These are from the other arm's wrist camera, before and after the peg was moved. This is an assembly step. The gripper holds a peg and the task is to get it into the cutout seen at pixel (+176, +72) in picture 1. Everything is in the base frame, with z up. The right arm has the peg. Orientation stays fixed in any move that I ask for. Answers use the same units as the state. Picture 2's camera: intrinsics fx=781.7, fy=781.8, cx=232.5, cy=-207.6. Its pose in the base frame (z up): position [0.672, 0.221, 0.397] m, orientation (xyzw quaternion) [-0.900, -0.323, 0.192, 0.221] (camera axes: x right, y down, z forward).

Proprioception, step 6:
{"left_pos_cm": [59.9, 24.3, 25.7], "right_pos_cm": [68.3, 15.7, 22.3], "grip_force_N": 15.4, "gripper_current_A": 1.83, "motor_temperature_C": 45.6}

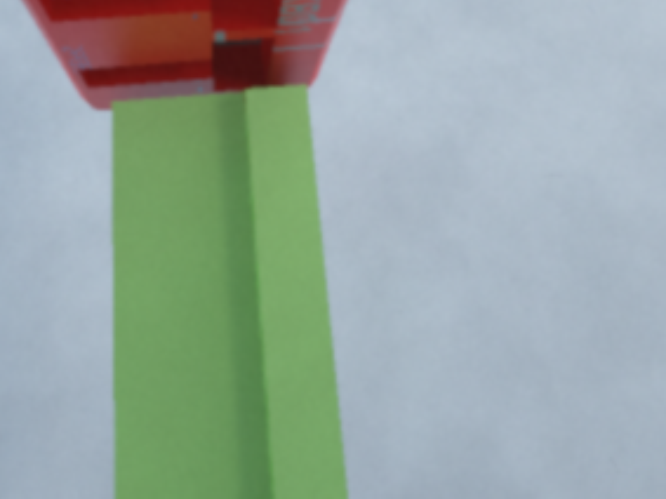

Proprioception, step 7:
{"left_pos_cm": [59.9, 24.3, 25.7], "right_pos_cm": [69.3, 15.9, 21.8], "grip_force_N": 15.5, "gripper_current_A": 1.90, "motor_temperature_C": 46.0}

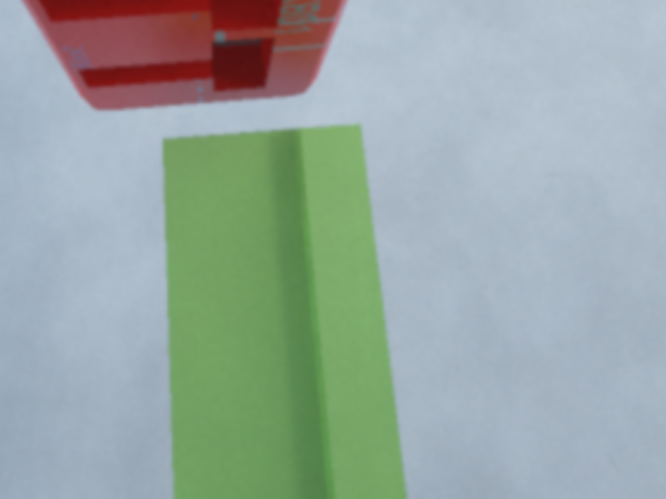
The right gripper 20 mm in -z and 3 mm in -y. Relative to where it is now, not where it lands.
[0.0, -0.3, -2.0]

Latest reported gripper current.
1.90 A
